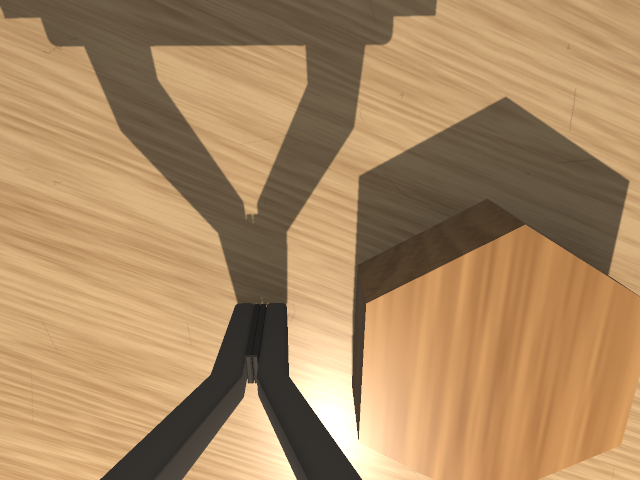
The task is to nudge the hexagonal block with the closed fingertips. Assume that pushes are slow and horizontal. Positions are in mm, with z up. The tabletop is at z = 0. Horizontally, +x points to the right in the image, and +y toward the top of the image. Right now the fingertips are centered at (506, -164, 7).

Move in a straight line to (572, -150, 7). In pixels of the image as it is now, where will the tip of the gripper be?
(478, 272)

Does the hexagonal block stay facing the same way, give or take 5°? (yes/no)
no

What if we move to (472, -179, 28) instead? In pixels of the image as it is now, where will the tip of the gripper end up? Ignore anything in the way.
(130, 399)

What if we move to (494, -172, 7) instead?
(223, 339)

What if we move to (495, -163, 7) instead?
(226, 312)

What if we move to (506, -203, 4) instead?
(266, 415)
